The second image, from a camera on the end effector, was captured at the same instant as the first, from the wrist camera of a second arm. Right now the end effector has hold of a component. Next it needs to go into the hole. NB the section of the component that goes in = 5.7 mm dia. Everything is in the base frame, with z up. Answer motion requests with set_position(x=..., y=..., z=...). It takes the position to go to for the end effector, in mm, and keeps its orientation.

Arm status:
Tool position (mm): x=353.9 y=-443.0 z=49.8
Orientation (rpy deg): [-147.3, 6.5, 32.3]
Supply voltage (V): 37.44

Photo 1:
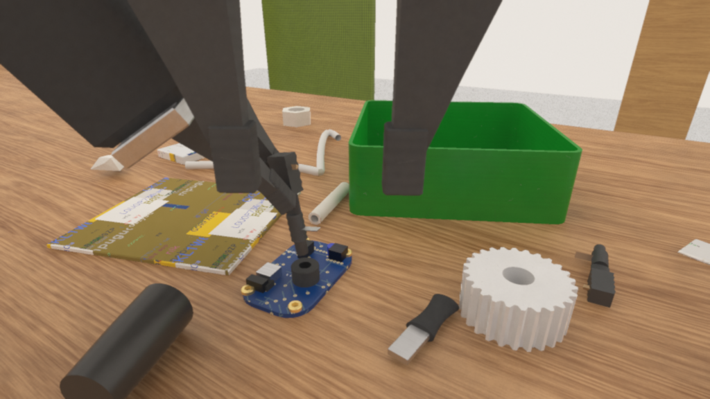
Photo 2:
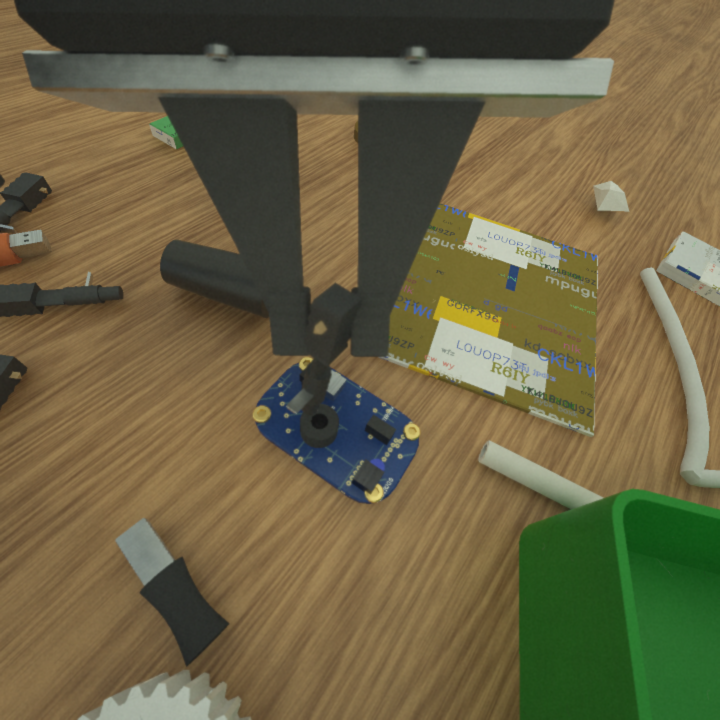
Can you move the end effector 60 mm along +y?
set_position(x=353.9, y=-383.0, z=49.8)
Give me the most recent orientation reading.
[-147.3, 6.5, 32.3]
